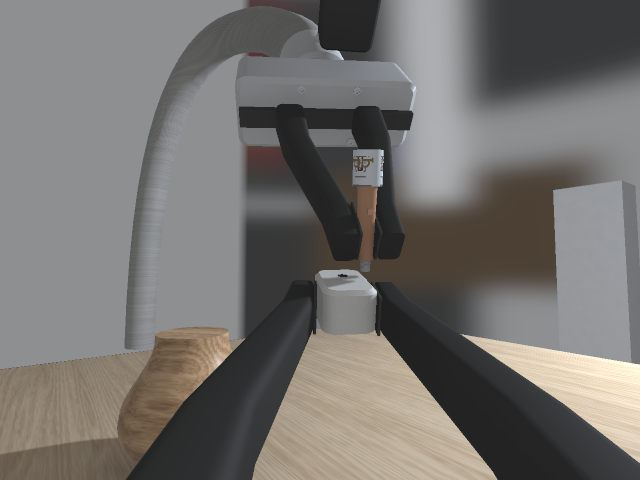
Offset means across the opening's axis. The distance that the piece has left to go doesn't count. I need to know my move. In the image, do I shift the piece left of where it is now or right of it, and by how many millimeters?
Left of it, 8.9 mm

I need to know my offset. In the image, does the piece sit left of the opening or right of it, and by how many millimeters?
Right of it, 8.9 mm

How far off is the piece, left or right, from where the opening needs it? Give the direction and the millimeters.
8.9 mm right
